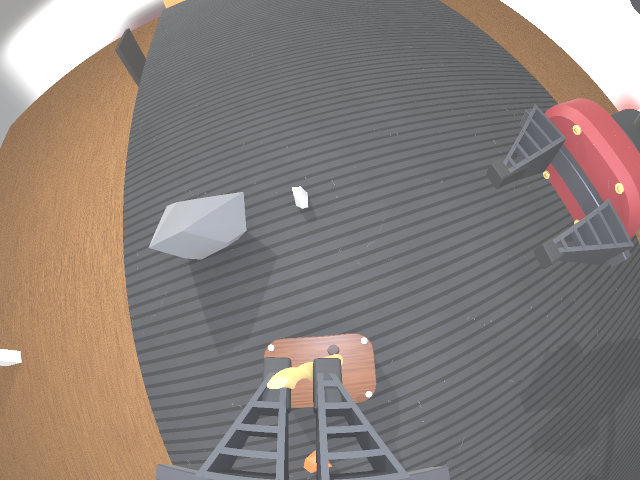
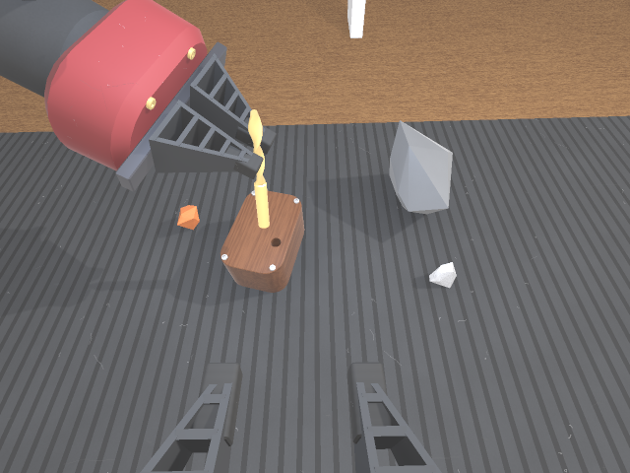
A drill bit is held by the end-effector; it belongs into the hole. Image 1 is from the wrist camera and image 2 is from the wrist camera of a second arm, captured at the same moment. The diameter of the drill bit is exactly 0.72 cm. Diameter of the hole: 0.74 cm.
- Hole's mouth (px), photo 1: (333, 350)
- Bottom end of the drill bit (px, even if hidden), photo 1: (337, 360)
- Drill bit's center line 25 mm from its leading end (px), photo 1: (324, 365)
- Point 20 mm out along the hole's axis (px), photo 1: (333, 352)
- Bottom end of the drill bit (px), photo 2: (264, 225)
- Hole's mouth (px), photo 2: (275, 242)
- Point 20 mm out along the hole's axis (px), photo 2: (271, 227)
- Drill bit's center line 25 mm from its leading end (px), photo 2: (261, 194)
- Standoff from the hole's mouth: 22.5 mm
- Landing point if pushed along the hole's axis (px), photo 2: (269, 242)
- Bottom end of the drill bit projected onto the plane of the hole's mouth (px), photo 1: (336, 356)
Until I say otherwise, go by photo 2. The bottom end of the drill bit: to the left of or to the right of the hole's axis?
Left
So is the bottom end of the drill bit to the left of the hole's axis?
Yes
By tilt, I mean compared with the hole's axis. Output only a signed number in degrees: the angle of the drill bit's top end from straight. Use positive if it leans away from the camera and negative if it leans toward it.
12
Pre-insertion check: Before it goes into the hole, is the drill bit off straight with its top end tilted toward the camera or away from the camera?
Its top end is tilted 12° away from the camera.
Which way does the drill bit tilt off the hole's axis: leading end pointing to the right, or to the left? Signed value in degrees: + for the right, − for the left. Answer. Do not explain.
-9
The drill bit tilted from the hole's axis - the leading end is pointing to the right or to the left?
Left
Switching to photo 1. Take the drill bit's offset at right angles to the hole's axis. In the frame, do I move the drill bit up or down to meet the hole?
up
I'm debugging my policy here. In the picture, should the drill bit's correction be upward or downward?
Upward
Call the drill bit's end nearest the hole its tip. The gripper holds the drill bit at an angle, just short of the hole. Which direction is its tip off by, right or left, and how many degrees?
Right, 15 degrees
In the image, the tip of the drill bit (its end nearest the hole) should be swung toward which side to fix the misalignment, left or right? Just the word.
left
